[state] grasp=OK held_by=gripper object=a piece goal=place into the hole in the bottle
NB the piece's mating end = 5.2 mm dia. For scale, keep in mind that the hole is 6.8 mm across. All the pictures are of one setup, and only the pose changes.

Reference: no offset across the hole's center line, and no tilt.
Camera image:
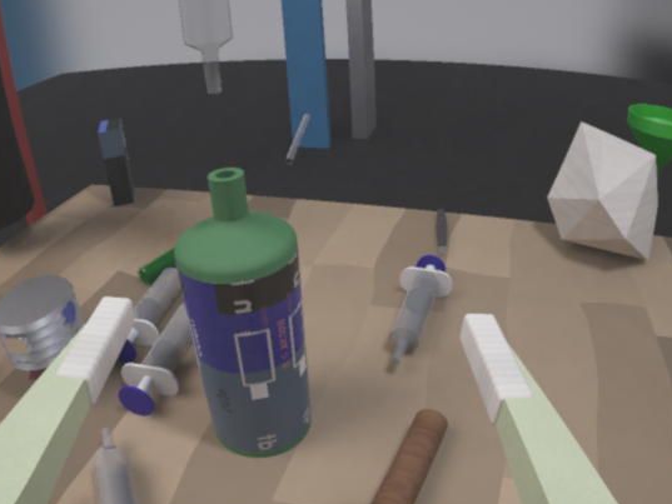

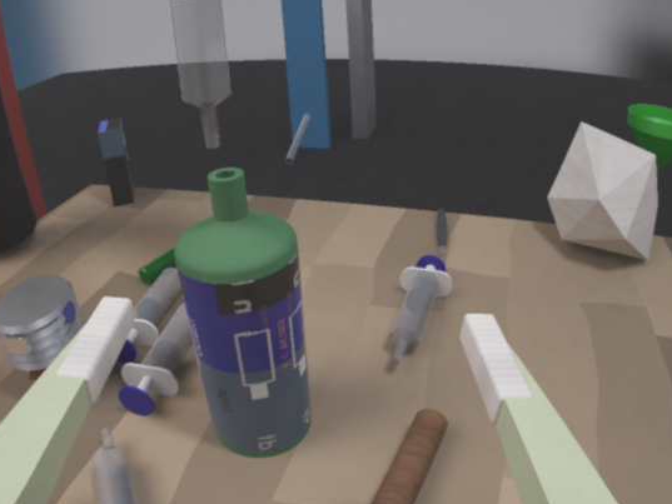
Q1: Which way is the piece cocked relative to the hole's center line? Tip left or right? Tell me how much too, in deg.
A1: 0°
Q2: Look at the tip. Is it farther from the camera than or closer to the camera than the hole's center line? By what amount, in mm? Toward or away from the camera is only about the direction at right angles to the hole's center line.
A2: Closer, 1.6 mm
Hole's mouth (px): [225, 174]

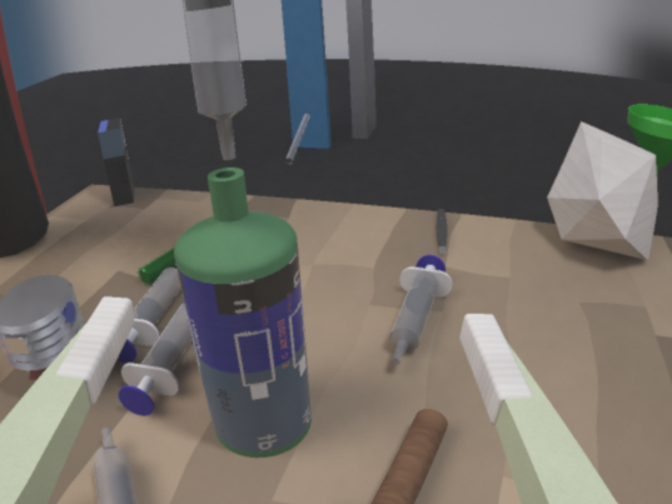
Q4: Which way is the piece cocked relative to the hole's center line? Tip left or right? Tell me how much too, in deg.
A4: Right, 1°
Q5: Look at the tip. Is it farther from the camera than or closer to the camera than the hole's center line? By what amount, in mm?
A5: Closer, 2.8 mm
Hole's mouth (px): [225, 174]

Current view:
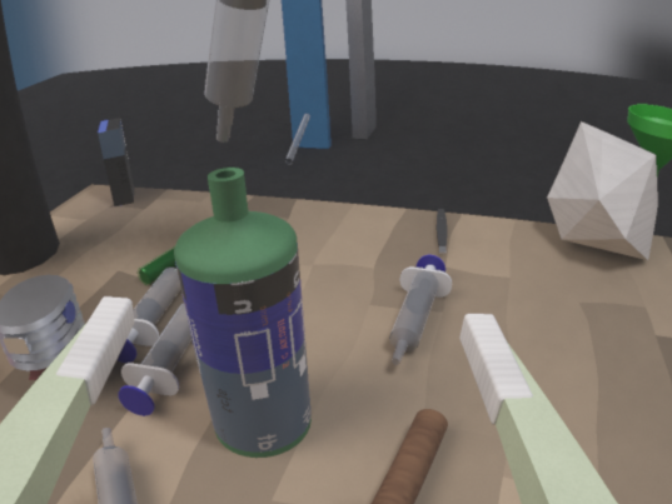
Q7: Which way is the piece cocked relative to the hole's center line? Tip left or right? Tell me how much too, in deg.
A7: Left, 12°
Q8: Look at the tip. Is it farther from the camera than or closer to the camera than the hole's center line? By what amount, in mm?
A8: Farther, 4.3 mm
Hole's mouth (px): [225, 174]

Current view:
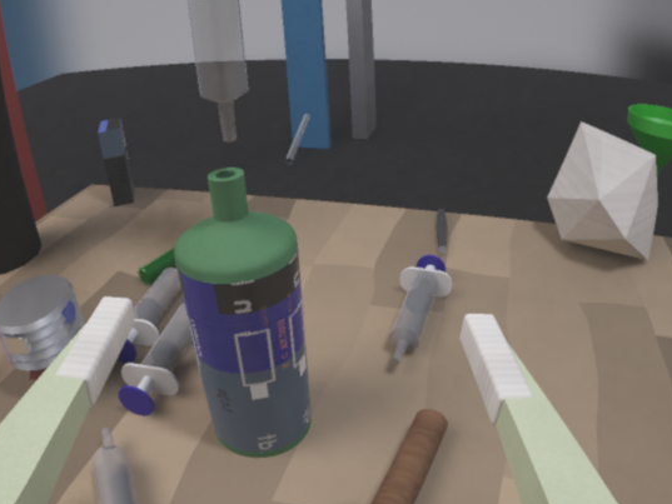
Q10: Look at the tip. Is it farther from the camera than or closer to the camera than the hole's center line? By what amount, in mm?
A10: Farther, 1.3 mm
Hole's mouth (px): [225, 174]

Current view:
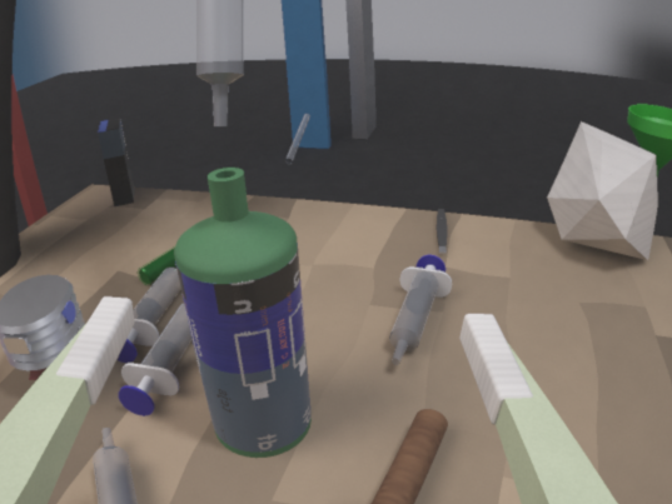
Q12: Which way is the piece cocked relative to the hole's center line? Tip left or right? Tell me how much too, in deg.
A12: Left, 7°
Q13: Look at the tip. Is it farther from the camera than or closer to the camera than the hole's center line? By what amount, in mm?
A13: Farther, 2.0 mm
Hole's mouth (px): [225, 174]

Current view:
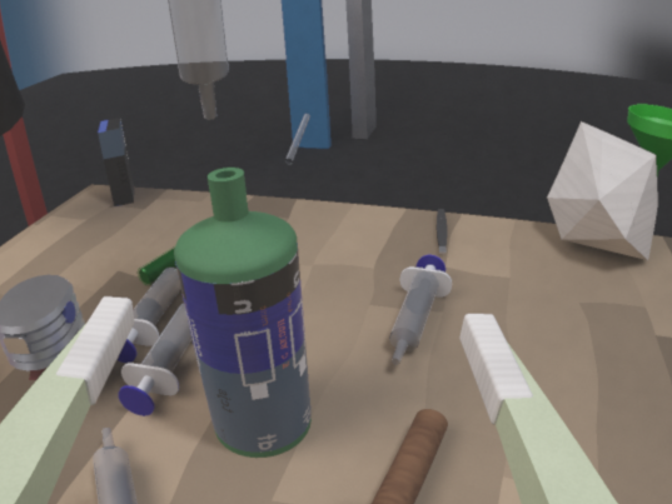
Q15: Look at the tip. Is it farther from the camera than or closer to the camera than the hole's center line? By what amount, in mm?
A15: Farther, 4.0 mm
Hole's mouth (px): [225, 174]

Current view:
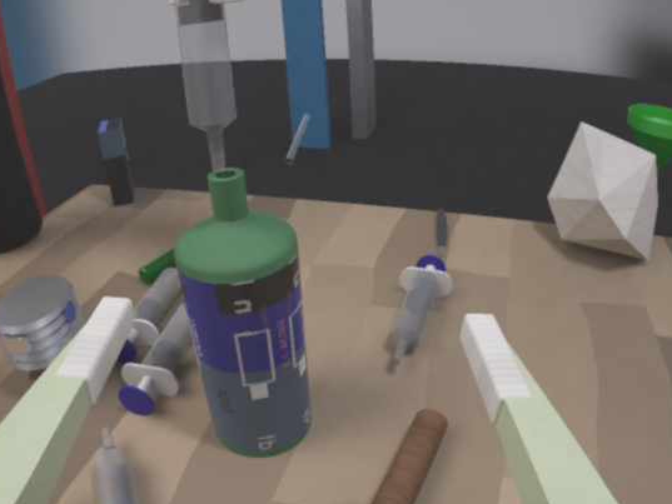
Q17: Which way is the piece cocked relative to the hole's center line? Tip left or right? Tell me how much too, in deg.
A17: 0°
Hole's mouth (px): [225, 174]
